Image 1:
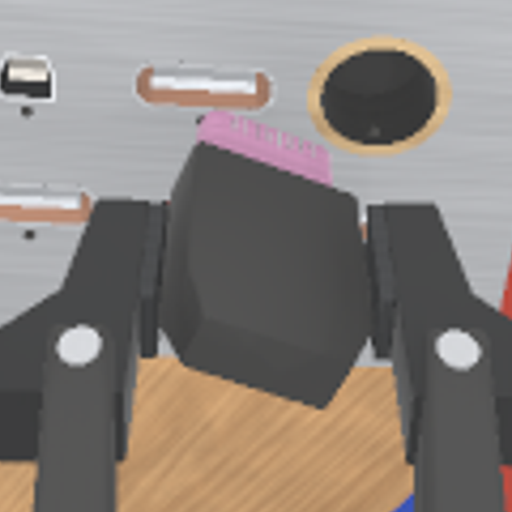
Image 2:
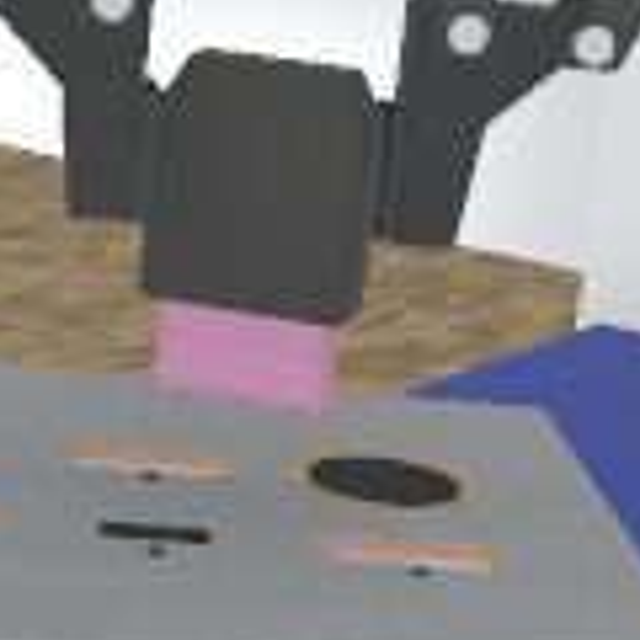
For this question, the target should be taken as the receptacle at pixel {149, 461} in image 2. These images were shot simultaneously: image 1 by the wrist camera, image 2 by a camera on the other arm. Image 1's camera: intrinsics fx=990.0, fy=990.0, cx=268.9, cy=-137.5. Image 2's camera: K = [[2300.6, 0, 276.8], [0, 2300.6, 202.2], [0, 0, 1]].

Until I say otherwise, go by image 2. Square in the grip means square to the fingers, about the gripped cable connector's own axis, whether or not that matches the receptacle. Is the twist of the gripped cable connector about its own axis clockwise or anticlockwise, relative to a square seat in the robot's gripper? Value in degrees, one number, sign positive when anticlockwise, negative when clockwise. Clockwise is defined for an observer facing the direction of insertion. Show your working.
Across its leading end, its midline runs from (156, 380) to (327, 410)
Square in the fingers, that would run from (152, 388) to (329, 401)
So it's rolled about 23° clockwise
Answer: -23
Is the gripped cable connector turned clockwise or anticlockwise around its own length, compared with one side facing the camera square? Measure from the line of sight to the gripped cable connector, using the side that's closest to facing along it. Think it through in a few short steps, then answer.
Across its leading end, its midline runs from (156, 380) to (327, 410)
Square to the camera, that would run from (152, 385) to (330, 404)
So it's rolled about 15° clockwise
Answer: Clockwise
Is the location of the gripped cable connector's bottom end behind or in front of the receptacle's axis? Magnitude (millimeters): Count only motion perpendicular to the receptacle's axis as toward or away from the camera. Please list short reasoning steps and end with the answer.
Image 2: leading end at (241, 395), receptacle at (149, 461)
Image 1: leading end at (264, 144), receptacle at (204, 87)
Let g be the gap along the axis, d the offset away from image 2's camera, and s the offset to the right in image 2
s ≈ 10.2 mm
In image 2 it looks 8.9 mm out along the axis: 0.96 g + 0.3 d - 0.01 s = 8.9
In image 1 it looks 7.9 mm out along the axis: 0.59 g - 0.81 d + 0.04 s = 7.9
Solving: g = 10.0 mm, d = -2.0 mm
Answer: In front, 2.0 mm
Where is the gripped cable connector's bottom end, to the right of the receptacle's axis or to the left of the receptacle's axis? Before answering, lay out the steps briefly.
Leading end at (241, 395), receptacle at (149, 461)
Gap along the axis ≈ 9.9 mm
Pushed straight in, it lands at (232, 474)
Its miss has a component of 83.9 px to the right
Scale that way ≈ 8.27 px/mm
Offset = 83.9 / 8.27 = 10.1 mm
Answer: Right
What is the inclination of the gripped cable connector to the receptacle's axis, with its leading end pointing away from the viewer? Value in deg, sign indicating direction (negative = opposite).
-1
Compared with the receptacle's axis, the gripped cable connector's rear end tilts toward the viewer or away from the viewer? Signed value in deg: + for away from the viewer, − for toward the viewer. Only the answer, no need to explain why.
1
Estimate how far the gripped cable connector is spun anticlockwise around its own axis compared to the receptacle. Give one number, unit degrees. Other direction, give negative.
-20
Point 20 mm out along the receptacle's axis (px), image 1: (197, 170)
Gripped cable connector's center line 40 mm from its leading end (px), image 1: (266, 361)
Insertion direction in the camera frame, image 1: [-0.01, -0.39, 0.92]
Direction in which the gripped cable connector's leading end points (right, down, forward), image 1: [-0.01, -0.38, 0.93]
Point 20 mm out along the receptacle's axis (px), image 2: (166, 301)
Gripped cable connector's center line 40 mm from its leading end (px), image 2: (277, 64)
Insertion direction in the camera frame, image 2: [-0.11, 0.98, 0.18]
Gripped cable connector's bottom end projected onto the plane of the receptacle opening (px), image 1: (263, 105)
